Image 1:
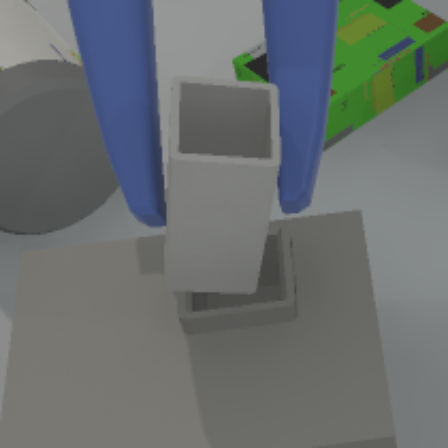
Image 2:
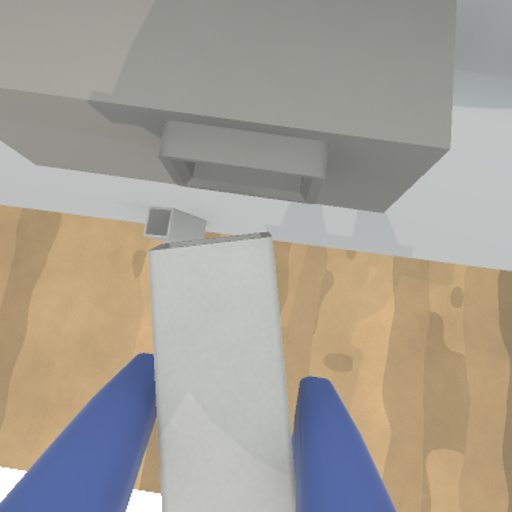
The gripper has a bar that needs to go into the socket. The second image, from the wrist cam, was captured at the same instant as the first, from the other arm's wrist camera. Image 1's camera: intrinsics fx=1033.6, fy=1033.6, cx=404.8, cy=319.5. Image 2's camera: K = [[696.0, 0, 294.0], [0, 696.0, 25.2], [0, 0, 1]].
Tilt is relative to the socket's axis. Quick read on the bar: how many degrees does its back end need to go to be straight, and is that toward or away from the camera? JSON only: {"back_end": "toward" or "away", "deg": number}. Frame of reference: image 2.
{"back_end": "toward", "deg": 8.2}

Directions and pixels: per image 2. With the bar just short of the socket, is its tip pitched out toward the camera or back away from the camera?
Out toward the camera

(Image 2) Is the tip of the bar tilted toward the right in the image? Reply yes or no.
no

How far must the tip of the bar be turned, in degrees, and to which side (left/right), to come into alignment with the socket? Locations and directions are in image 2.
14.4 degrees, right

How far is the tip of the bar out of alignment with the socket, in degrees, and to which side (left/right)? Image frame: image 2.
14.4 degrees, left

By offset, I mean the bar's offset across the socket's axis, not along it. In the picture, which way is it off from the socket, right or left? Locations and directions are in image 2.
left

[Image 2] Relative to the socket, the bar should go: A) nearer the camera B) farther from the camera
A

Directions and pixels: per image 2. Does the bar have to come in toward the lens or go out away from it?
in
